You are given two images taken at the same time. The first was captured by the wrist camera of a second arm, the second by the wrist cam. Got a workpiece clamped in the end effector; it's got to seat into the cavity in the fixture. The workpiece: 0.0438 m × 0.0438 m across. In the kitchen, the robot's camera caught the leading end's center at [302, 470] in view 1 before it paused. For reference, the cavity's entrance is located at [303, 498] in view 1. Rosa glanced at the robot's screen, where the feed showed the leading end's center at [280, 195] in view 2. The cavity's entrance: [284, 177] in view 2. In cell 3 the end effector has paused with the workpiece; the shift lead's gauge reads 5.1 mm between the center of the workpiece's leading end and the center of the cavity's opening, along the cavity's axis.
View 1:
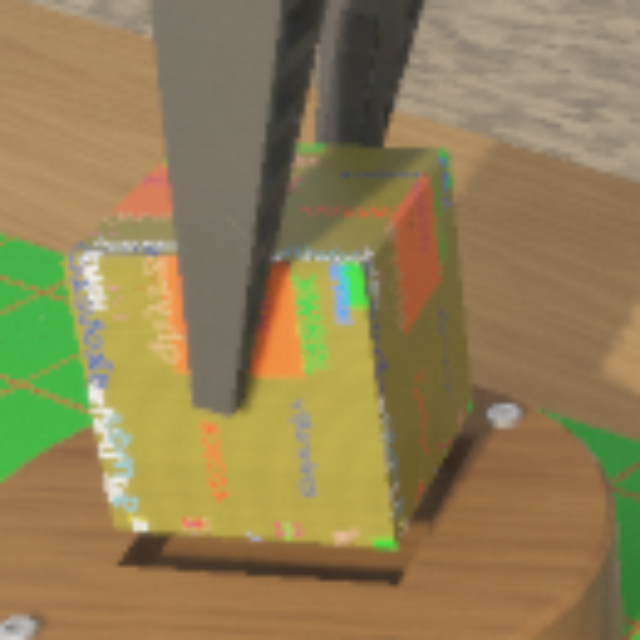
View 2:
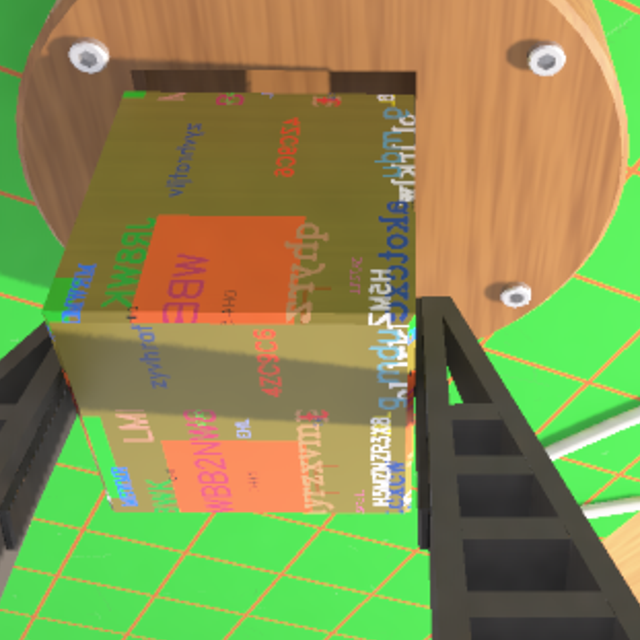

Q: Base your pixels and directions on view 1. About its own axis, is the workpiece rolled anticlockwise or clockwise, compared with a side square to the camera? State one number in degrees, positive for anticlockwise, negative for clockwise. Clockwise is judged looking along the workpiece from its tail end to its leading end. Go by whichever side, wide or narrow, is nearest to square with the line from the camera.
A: -23
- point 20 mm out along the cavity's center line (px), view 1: [286, 385]
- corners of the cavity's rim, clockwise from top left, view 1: [221, 423], [477, 436], [399, 585], [115, 565]
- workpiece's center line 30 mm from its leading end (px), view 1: [276, 294]
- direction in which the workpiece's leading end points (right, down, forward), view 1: [0.07, 0.86, 0.51]
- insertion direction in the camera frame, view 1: [0.08, 0.86, 0.51]
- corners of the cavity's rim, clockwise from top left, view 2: [130, 69], [416, 71], [412, 267], [172, 266]
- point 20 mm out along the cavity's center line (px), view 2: [272, 262]
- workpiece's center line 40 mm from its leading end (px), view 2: [251, 395]
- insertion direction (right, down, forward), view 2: [-0.01, -0.65, 0.76]
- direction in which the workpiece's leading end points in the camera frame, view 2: [0.00, -0.65, 0.76]
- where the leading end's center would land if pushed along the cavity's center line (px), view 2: [283, 175]
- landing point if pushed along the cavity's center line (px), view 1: [306, 498]
